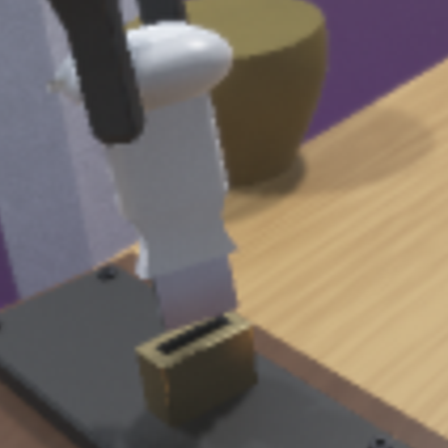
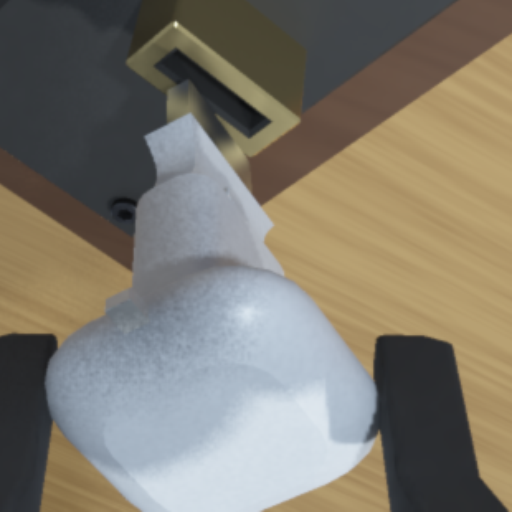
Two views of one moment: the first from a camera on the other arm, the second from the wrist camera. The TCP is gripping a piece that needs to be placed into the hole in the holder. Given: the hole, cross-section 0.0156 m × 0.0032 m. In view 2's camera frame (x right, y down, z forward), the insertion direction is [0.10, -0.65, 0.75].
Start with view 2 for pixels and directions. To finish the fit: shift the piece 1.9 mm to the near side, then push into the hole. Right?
No. Tilt the piece's back end 6.2 degrees left and 8.4 degrees to the far side, pivoting on its leading end. Turn it 16.6 degrees counterclockwise, as seen from its back end. Then make that move, and push it straight in.
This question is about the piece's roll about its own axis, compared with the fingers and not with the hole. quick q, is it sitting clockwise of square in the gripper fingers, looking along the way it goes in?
no
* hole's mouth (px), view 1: (194, 334)
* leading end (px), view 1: (201, 318)
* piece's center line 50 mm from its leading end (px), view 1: (139, 54)
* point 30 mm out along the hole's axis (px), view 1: (175, 195)
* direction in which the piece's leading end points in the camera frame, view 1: [0.19, 0.84, 0.51]
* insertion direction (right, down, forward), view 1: [0.08, 0.77, 0.64]
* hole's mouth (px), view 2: (213, 94)
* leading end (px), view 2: (209, 124)
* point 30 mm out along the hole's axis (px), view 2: (182, 267)
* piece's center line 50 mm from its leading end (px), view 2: (215, 420)
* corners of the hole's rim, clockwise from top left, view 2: (160, 66), (176, 52), (265, 121), (249, 133)
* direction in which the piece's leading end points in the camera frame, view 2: [-0.03, -0.56, 0.83]
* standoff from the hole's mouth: 3.9 mm
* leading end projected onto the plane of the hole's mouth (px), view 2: (213, 105)
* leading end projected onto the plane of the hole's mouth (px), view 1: (203, 335)
